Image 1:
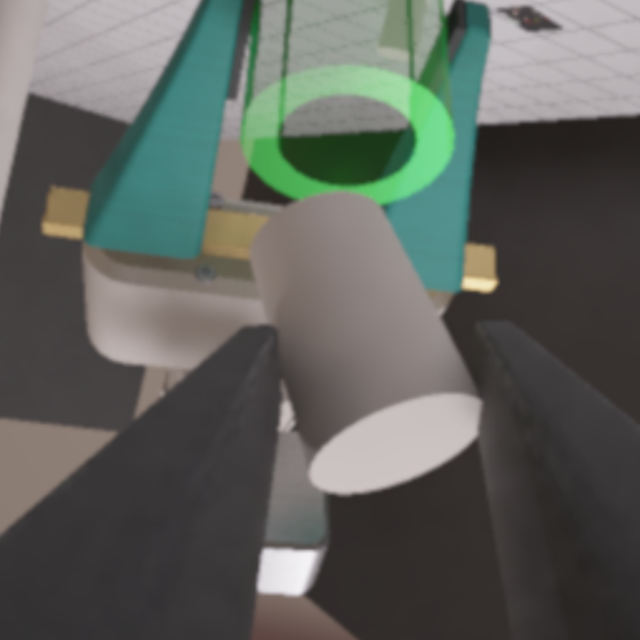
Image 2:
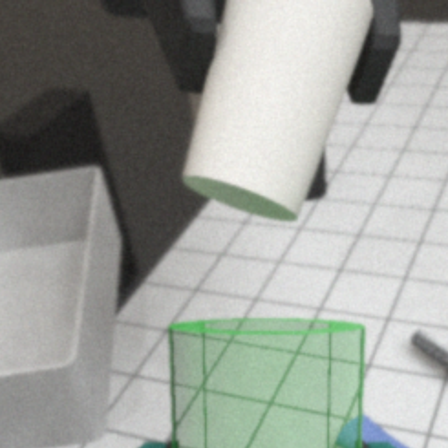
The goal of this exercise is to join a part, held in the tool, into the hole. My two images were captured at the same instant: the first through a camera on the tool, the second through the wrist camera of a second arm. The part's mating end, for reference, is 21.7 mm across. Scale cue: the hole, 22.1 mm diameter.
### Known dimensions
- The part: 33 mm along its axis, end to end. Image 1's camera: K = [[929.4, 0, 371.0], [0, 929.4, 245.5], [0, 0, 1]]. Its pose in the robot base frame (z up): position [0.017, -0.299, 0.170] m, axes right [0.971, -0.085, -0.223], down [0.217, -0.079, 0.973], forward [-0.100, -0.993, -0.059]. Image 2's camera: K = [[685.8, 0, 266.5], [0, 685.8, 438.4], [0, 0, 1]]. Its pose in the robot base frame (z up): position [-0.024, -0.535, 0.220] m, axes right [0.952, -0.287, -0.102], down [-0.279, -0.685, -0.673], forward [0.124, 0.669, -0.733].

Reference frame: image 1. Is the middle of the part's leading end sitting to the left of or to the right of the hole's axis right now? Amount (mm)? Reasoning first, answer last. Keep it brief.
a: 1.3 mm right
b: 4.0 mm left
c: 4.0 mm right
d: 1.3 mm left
Leading end at (318, 239), hole at (347, 143)
Gap along the axis ≈ 20.6 mm
Pushed straight in, it lands at (322, 131)
Its miss has a component of 25.5 px left
Scale that way ≈ 6.41 px/mm
Offset = 25.5 / 6.41 = 4.0 mm
=> b
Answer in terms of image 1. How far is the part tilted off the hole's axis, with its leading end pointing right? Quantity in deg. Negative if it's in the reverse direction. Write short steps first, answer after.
Leading end at (318, 239)
30 mm back along its center line: (390, 421)
If it were straight, that would be at (311, 437)
The difference has a component of 78.6 px right
At about 8.06 px/mm, that's 78.6 / 8.06 = 9.8 mm
Its rear end leans asin(9.8 / 30) = 19° that way, so its leading end points left
=> -19
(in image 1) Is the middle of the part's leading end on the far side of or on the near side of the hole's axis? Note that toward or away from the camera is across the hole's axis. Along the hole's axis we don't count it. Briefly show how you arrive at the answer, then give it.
Image 1: leading end at (318, 239), hole at (347, 143)
Image 2: leading end at (240, 199), hole at (266, 325)
Let g be the gap along the axis, d the offset away from image 1's camera, and s the offset to the right in image 1
s ≈ -4.0 mm
In image 1 it looks 13.7 mm out along the axis: 0.75 g + 0.66 d + 0.01 s = 13.7
In image 2 it looks 20.6 mm out along the axis: 1.0 g - 0.08 d + 0.02 s = 20.6
Solving: g = 20.5 mm, d = -2.5 mm
=> Near side
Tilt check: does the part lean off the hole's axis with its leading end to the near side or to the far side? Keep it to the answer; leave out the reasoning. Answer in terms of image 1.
Far side
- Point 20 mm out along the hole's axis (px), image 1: (345, 247)
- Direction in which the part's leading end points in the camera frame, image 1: [-0.33, -0.76, 0.56]
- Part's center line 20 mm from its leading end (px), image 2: (278, 78)
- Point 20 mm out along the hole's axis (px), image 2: (266, 202)
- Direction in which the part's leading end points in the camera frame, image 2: [-0.31, 0.94, 0.13]
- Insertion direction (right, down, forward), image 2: [0.00, 0.97, 0.25]
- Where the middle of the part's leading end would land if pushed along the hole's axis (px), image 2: (241, 324)
